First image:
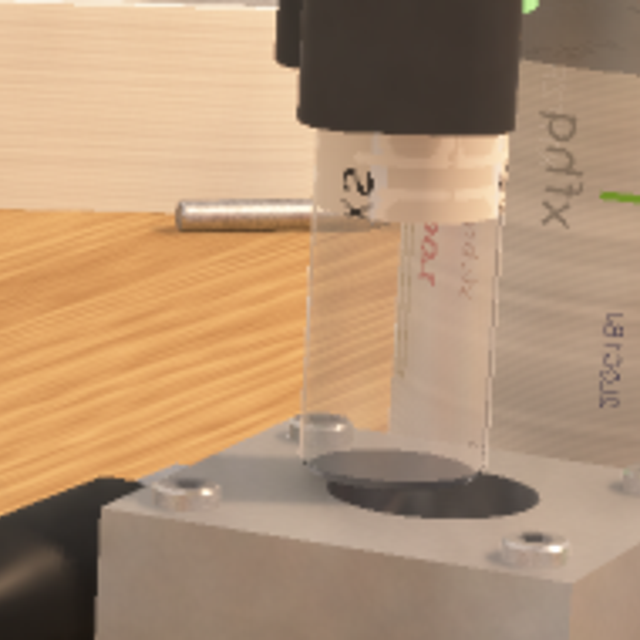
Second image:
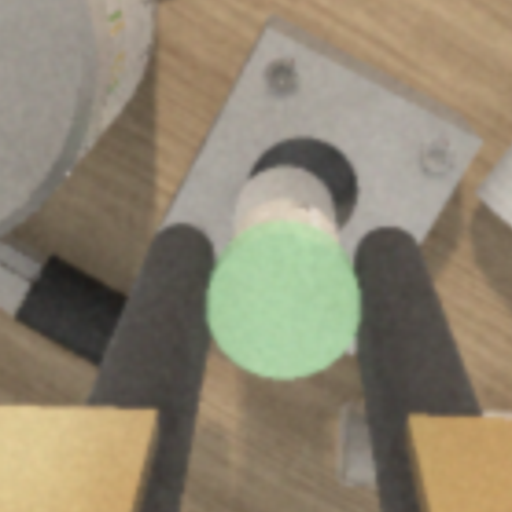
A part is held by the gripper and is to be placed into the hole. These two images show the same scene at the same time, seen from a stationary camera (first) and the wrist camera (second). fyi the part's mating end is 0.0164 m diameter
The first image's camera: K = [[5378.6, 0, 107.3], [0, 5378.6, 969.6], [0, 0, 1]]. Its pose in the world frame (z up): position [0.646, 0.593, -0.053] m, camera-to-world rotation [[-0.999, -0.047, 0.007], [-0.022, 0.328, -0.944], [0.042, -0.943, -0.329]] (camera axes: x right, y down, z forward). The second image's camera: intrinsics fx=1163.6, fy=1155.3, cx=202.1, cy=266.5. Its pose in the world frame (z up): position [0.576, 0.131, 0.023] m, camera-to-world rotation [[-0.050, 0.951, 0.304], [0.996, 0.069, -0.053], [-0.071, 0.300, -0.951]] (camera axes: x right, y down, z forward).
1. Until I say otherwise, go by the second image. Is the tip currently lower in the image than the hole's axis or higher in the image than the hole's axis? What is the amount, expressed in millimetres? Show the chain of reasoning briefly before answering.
Tip at [284, 213], hole at [302, 191]
Gap along the axis ≈ 1.2 mm
Pushed straight in, it lands at [284, 211]
Its miss has a component of 19.8 px down in the image
Scale that way ≈ 5.75 px/mm
Offset = 19.8 / 5.75 = 3.4 mm
Answer: Lower, 3.4 mm
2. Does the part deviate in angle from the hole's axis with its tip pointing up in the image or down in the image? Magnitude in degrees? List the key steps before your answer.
Tip at [284, 213]
30 mm back along its center line: [283, 266]
If it were straight, that would be at [283, 266]
The difference has a component of 0.0 px up in the image
At about 6.64 px/mm, that's 0.0 / 6.64 = 0.0 mm
Its back end leans asin(0.0 / 30) = 0° that way
Answer: 0 degrees
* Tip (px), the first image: [391, 469]
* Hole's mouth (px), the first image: [433, 492]
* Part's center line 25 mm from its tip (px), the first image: [409, 186]
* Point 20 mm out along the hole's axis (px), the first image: [447, 265]
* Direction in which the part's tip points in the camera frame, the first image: [-0.04, 0.94, 0.33]
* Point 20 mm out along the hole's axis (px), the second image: [303, 223]
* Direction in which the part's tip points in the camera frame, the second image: [0.07, -0.30, 0.95]
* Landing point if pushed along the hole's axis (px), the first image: [391, 482]
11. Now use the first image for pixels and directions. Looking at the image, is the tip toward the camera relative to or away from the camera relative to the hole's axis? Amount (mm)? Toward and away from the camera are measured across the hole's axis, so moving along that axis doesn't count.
Away, 2.5 mm
